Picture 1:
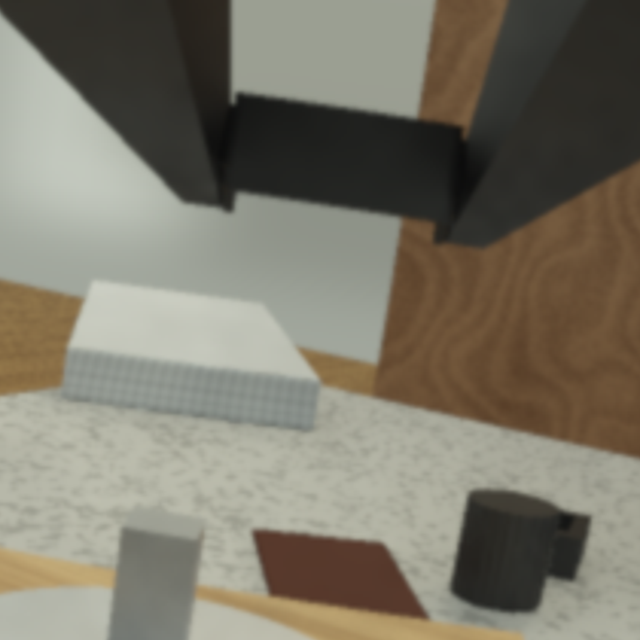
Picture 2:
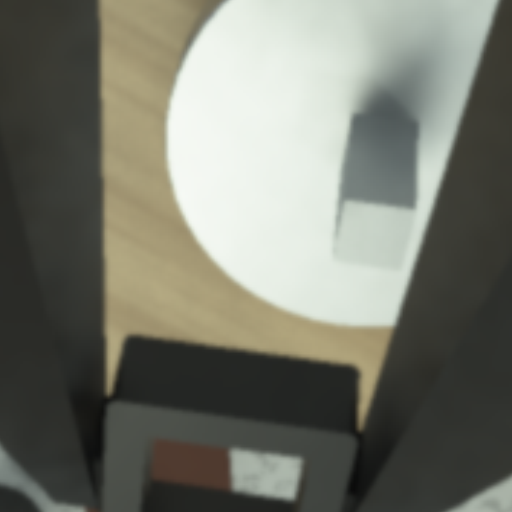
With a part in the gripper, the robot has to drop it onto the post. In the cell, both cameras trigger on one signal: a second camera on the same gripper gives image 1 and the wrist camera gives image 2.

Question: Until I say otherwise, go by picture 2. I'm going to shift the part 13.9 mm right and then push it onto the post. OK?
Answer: Yes. It's already straight, so go ahead.
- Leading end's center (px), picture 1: (336, 204)
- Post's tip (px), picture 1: (165, 522)
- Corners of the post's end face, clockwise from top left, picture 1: (134, 505), (206, 518), (197, 540), (121, 526)
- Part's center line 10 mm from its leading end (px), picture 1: (349, 116)
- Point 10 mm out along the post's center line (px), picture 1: (176, 440)
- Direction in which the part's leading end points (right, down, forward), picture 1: [-0.15, 0.98, 0.12]
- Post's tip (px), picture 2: (373, 236)
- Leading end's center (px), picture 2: (230, 436)
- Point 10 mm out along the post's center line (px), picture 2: (370, 285)
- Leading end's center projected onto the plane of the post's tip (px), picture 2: (263, 218)
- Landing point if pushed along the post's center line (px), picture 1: (282, 543)
